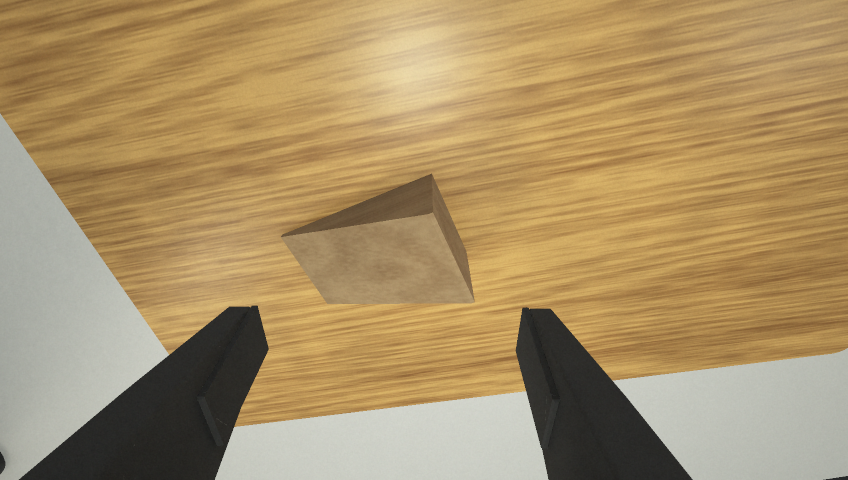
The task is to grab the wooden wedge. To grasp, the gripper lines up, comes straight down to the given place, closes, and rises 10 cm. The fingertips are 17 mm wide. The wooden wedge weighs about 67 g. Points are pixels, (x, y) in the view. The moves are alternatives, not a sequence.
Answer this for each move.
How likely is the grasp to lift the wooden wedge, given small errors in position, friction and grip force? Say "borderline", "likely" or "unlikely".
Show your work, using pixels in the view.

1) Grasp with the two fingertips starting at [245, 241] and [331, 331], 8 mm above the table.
Way in: clear.
Between the pads: nothing. They close 5 mm short of it.
Answer: unlikely

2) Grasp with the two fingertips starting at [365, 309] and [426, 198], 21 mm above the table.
Way in: a finger hits the wooden wedge at [431, 220].
Answer: unlikely

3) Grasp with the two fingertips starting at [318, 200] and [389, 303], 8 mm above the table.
Way in: clear.
The fingers overlap it by 17 mm from their tips.
Width at the pads: 50 mm
Once gripped, the pads press on it head-on.
Weight: about 67 g
Center of mass: [394, 249], 23 mm horizontally from the middle of where it's gripped
The pads can hold that.
Answer: likely

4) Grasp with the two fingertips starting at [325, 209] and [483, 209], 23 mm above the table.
Way in: clear.
The fingers overlap it by 22 mm from their tips.
They meet a corner or a slope.
That's too steep for friction to hold.
Answer: unlikely
